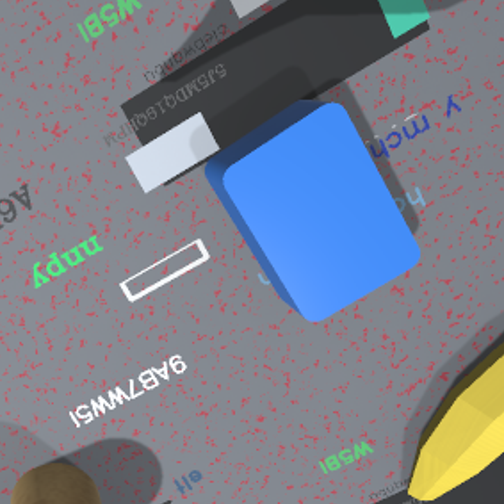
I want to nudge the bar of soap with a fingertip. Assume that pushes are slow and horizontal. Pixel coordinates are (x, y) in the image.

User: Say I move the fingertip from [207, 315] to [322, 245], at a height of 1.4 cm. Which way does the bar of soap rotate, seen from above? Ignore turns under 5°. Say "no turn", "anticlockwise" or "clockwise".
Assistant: anticlockwise
